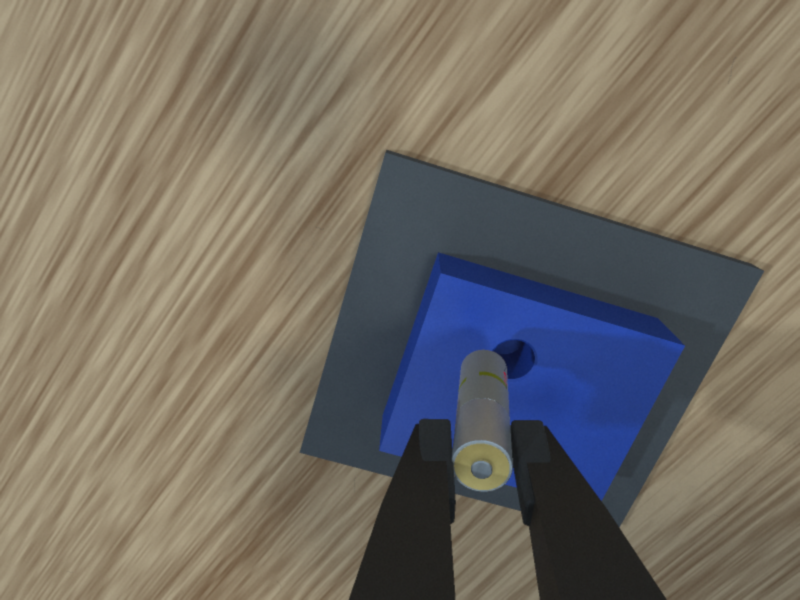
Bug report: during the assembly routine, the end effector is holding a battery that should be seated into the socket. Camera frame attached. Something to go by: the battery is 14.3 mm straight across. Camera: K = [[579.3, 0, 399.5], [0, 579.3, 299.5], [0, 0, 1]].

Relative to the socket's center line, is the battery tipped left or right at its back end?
left
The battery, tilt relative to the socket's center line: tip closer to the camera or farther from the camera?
farther
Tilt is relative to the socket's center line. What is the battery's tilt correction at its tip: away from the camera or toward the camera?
The tip needs 3.0° toward the camera.
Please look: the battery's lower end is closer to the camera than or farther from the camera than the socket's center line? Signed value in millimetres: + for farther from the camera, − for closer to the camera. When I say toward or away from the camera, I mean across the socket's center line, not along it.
-11.4
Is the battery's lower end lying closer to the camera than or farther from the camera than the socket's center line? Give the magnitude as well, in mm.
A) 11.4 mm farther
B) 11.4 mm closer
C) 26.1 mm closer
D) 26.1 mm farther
B
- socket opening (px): (513, 360)
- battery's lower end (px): (483, 369)
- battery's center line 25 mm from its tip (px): (482, 411)
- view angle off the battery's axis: 26.9°
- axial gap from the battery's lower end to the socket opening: 21.7 mm
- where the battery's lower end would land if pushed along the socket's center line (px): (476, 340)
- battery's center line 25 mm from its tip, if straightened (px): (493, 413)
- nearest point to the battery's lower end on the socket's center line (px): (523, 392)
